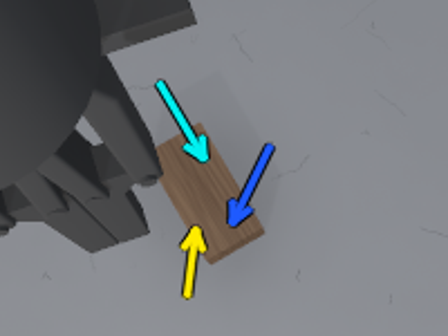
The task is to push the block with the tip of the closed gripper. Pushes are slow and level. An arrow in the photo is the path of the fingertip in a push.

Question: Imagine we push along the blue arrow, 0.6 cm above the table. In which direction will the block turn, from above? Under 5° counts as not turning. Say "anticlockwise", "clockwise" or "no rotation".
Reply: clockwise
